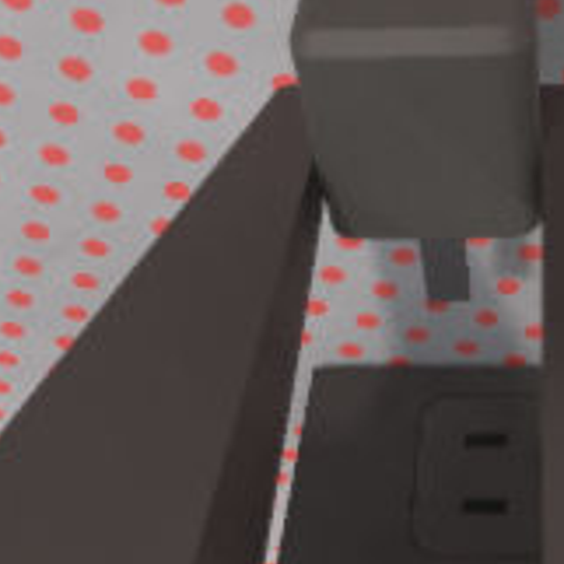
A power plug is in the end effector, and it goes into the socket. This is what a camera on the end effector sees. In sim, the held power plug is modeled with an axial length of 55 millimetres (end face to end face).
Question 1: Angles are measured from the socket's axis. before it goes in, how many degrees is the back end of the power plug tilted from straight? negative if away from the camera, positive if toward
+2°
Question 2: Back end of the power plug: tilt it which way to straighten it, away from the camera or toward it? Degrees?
Away from the camera, 2°
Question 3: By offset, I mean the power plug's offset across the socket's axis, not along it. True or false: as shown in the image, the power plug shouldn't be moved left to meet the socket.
True
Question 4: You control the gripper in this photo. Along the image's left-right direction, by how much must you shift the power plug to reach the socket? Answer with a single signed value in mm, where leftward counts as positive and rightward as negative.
-3.1 mm
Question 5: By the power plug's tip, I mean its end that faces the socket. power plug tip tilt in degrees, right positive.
2
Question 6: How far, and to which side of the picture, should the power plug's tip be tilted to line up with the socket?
2° to the left
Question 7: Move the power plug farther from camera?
No
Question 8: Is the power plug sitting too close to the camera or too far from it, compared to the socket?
Too far
